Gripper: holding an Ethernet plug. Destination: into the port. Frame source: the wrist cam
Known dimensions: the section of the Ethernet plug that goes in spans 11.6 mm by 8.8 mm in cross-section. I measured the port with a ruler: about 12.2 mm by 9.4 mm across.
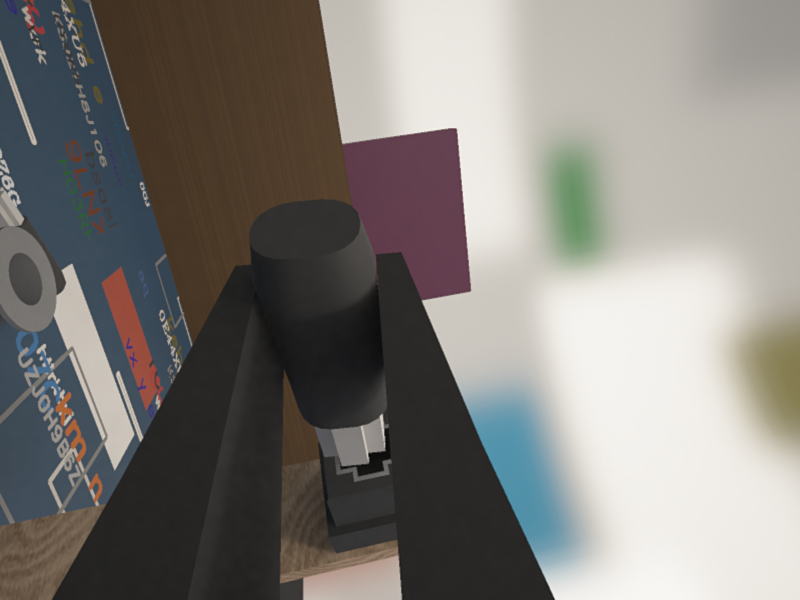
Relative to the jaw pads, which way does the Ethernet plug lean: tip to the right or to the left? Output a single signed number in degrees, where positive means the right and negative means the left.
1

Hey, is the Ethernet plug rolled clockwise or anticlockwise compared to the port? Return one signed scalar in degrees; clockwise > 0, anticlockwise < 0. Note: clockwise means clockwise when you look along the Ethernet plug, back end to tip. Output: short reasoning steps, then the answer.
Across its tip, its midline runs from (325, 441) to (384, 435)
Matched to the port, that would run from (325, 445) to (383, 432)
So it's rolled about 7° clockwise
So: 7

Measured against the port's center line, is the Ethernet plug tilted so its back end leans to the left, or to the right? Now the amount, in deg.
0 degrees

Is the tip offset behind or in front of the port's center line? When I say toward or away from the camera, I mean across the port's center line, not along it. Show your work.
Tip at (354, 438), port at (366, 448)
Gap along the axis ≈ 10.4 mm
Pushed straight in, it lands at (359, 460)
Its miss has a component of 10.5 px toward the viewer
Scale that way ≈ 4.46 px/mm
Offset = 10.5 / 4.46 = 2.4 mm
So: in front

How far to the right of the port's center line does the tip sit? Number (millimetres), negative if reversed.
-2.0

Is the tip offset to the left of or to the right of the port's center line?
left

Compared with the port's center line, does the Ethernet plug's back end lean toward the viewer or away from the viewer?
away

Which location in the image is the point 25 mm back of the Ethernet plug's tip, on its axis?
(336, 362)

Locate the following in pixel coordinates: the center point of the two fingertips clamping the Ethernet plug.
(326, 291)

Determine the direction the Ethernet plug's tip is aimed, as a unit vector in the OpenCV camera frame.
[0.05, 0.68, 0.73]
